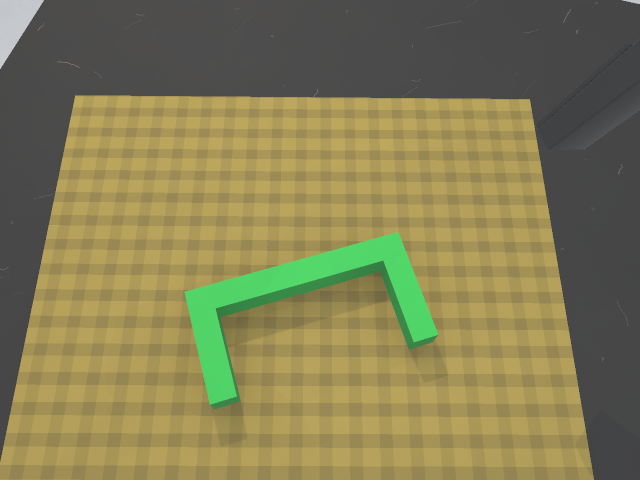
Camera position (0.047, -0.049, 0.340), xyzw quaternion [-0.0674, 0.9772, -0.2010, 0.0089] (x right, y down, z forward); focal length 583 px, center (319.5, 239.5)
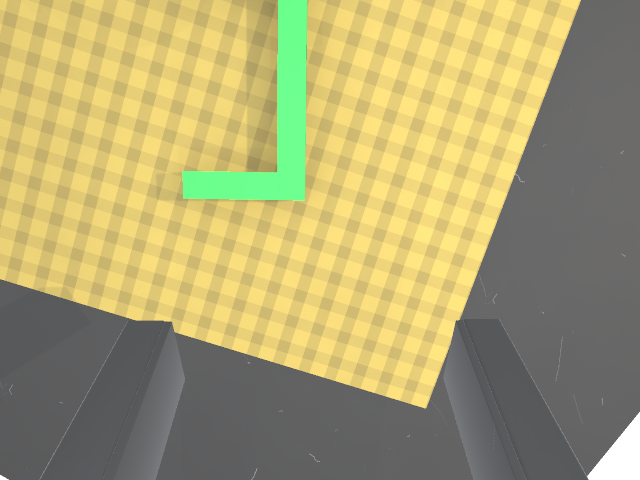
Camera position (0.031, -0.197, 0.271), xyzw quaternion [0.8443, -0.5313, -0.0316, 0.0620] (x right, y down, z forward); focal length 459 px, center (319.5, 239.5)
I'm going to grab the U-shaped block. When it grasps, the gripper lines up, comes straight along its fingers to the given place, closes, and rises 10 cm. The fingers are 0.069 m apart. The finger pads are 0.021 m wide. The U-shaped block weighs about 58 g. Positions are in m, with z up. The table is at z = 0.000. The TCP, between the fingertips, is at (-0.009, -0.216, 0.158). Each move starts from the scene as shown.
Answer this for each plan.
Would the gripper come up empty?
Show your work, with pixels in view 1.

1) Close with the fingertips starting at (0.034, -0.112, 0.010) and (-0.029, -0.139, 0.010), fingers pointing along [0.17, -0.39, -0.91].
Open fingertips: (352, 372) and (467, 340)
Their height above the table: 0.010 m
Way in: clear.
The fingers overlap it by 0.005 m from their tips.
Width at the pads: 0.014 m
Once gripped, the pads press on it head-on.
Weight: about 58 g
Center of mass: (304, 300)
The pads can hold that.
Answer: No.

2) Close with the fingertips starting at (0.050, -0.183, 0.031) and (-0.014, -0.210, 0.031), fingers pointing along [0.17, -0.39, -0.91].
Open fingertips: (342, 238) and (454, 210)
Their height above the table: 0.031 m
Way in: clear.
Between the pads: nothing. They close 0.009 m short of it.
Answer: Yes.

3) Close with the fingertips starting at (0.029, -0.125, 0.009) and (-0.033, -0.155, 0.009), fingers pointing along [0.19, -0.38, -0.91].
Open fingertips: (364, 351) and (474, 314)
Their height above the table: 0.009 m
Way in: clear.
The fingers overlap it by 0.011 m from their tips.
Width at the pads: 0.014 m
Once gripped, the pads press on it head-on.
Weight: about 58 g
Center of mass: (304, 300)
The pads can hold that.
Answer: No.

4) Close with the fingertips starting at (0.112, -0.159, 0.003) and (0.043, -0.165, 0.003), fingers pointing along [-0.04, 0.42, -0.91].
Open fingertips: (234, 280) and (347, 284)
Their height above the table: 0.003 m
Way in: a finger hits the U-shaped block at (366, 248).
Answer: Yes.

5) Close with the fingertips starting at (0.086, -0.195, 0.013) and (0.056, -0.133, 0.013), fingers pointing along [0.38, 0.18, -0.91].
Open fingertips: (285, 224) and (319, 329)
Their height above the table: 0.013 m
Way in: clear.
The fingers overlap it by 0.011 m from their tips.
Width at the pads: 0.014 m
Once gripped, the pads press on it head-on.
Weight: about 58 g
Center of mass: (304, 300)
The pads can hold that.
Answer: No.

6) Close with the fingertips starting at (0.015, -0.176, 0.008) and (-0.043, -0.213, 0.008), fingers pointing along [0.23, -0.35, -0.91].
Open fingertips: (396, 272) and (493, 228)
Their height above the table: 0.008 m
Way in: a finger hits the U-shaped block at (396, 296).
Answer: Yes.
